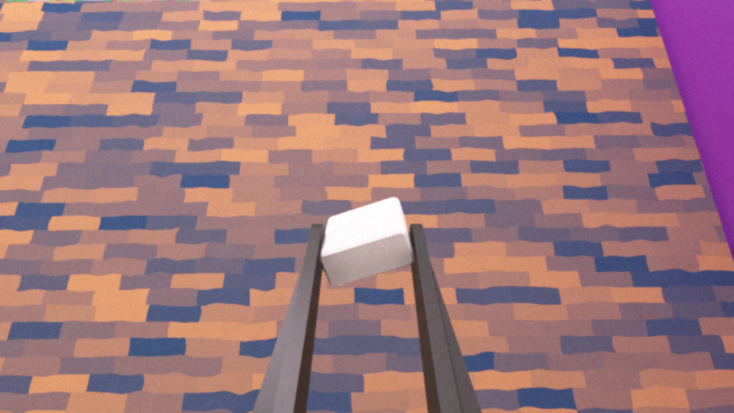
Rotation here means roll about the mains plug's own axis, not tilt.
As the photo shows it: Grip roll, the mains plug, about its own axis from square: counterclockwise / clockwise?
Counterclockwise
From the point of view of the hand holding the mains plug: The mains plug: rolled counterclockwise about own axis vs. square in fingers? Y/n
Yes
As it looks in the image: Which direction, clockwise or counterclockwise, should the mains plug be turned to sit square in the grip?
Clockwise
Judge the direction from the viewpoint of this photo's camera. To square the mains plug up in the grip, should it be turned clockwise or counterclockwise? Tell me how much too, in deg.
19° clockwise
